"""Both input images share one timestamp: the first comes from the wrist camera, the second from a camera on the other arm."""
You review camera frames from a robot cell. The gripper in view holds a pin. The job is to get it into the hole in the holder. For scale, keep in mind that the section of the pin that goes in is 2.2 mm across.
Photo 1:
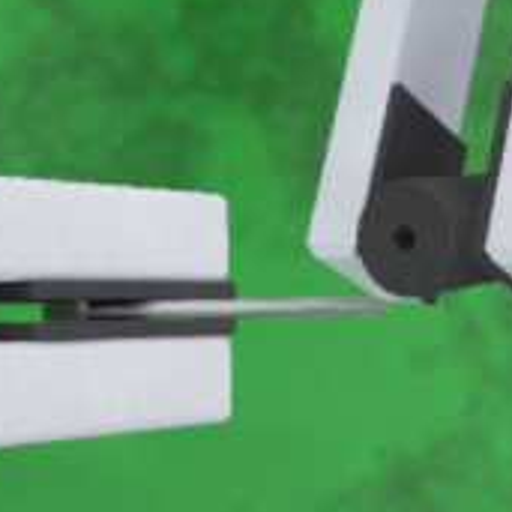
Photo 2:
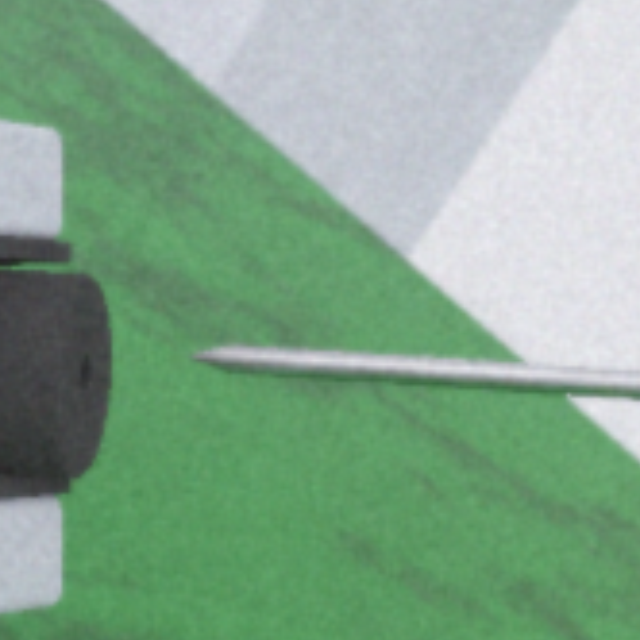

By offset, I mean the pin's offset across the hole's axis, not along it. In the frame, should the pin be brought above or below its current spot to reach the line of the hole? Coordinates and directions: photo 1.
Above
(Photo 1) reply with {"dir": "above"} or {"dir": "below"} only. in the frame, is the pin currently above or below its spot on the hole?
{"dir": "below"}
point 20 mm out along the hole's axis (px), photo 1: (305, 252)
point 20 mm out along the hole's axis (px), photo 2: (357, 392)
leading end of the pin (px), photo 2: (190, 356)
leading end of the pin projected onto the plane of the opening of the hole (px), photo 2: (115, 352)
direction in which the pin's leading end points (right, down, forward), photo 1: [0.50, -0.02, 0.87]
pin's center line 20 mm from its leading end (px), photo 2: (445, 373)
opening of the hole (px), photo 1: (403, 239)
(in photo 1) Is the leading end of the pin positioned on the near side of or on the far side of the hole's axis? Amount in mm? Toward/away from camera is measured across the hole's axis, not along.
1 mm to the near side
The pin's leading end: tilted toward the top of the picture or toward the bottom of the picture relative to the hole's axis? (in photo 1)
down
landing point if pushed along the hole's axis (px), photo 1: (417, 301)
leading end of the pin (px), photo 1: (390, 306)
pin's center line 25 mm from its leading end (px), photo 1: (258, 308)
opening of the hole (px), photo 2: (86, 376)
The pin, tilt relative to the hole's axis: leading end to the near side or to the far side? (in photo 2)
far side
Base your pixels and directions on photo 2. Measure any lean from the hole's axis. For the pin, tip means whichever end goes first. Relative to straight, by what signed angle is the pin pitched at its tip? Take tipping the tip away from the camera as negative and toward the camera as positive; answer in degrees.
-6°
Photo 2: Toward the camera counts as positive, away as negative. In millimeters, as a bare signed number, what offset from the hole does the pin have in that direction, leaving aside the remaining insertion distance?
-8
